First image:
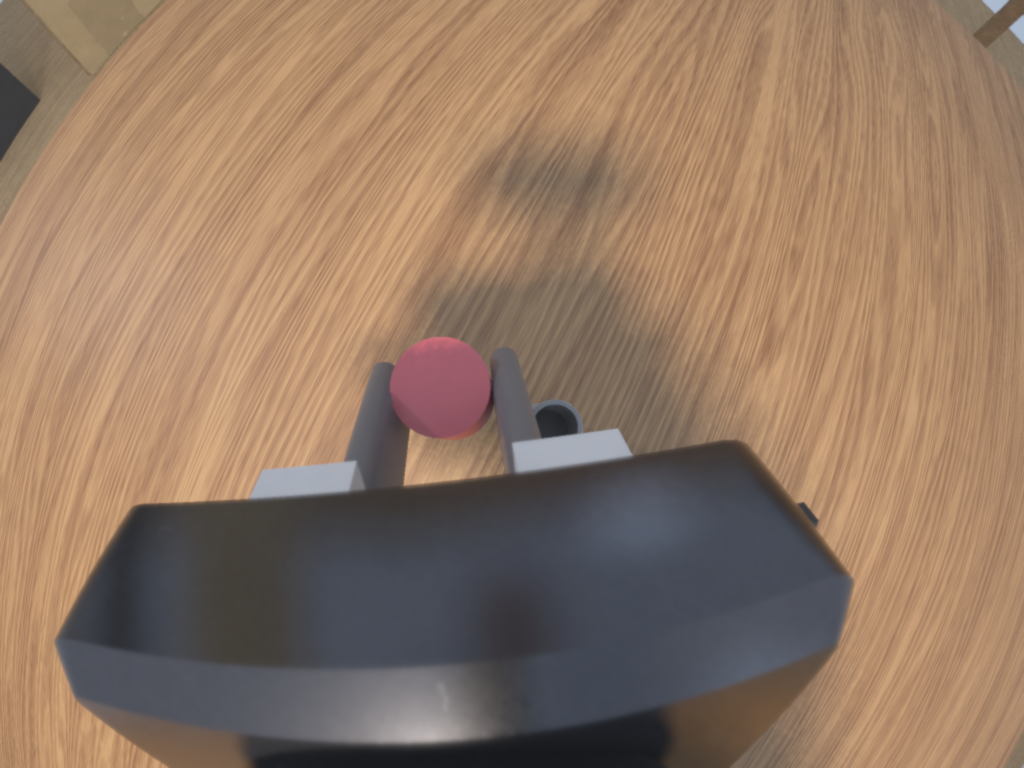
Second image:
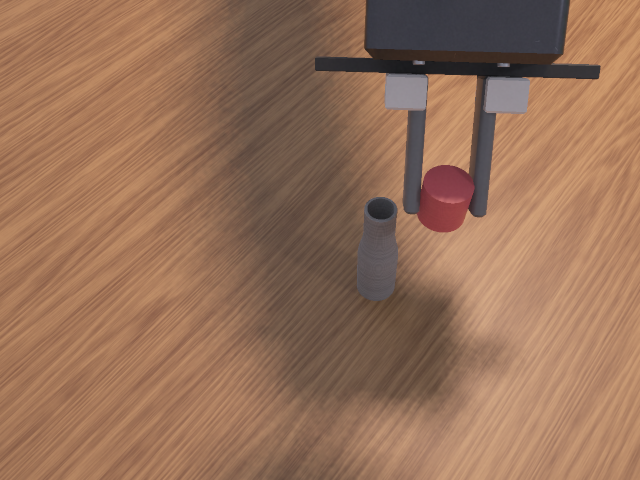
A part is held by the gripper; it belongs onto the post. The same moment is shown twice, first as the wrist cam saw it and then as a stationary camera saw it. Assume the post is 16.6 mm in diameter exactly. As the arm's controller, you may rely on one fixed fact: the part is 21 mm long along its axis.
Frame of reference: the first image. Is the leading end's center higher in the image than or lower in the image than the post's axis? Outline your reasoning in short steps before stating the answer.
Leading end at (452, 397), post at (555, 427)
Gap along the axis ≈ 11.6 mm
Pushed straight on, it lands at (455, 401)
Its miss has a component of 25.2 px toward the top of the picture
Scale that way ≈ 3.45 px/mm
Offset = 25.2 / 3.45 = 7.3 mm
=> Higher
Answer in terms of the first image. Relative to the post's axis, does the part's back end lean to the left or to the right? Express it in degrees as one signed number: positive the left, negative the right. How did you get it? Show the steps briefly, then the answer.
Leading end at (452, 397)
20 mm back along its center line: (440, 387)
If it were straight, that would be at (445, 387)
The difference has a component of 5.0 px to the left
At about 4.42 px/mm, that's 5.0 / 4.42 = 1.1 mm
Its back end leans asin(1.1 / 20) = 3° that way, so its leading end points to the right
=> 3
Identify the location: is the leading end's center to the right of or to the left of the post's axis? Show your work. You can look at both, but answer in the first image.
Leading end at (452, 397), post at (555, 427)
Gap along the axis ≈ 11.6 mm
Pushed straight on, it lands at (455, 401)
Its miss has a component of 100.4 px to the left
Scale that way ≈ 3.46 px/mm
Offset = 100.4 / 3.46 = 29.0 mm
=> Left
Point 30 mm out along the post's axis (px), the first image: (573, 420)
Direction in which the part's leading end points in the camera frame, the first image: [0.01, 0.13, 0.99]
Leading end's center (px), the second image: (440, 213)
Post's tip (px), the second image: (380, 208)
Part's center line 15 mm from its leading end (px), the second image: (446, 193)
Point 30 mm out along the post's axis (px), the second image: (383, 167)
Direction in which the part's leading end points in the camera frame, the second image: [-0.03, 0.60, 0.80]
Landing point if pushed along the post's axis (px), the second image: (437, 228)
